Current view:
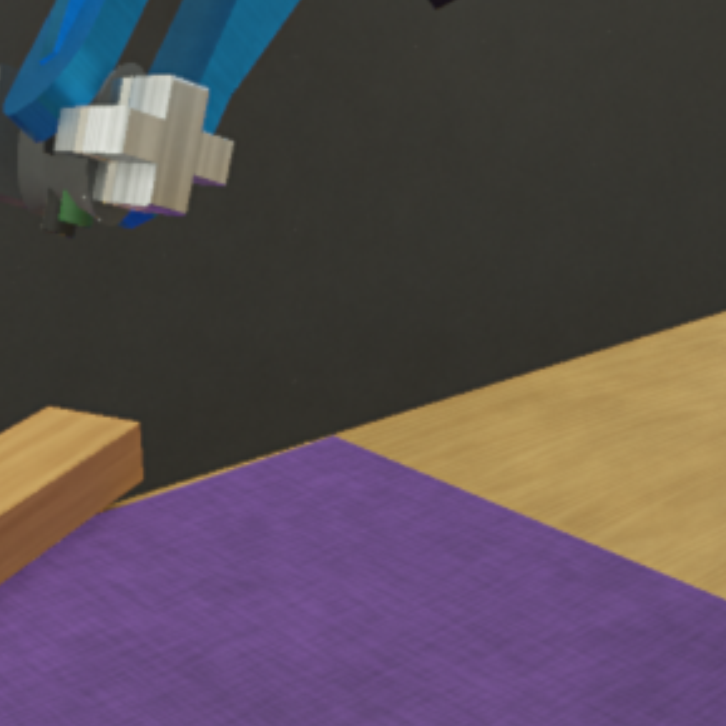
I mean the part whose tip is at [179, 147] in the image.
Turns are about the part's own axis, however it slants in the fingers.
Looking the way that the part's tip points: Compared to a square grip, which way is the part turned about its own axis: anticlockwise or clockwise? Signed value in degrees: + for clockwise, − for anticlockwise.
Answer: 28.1
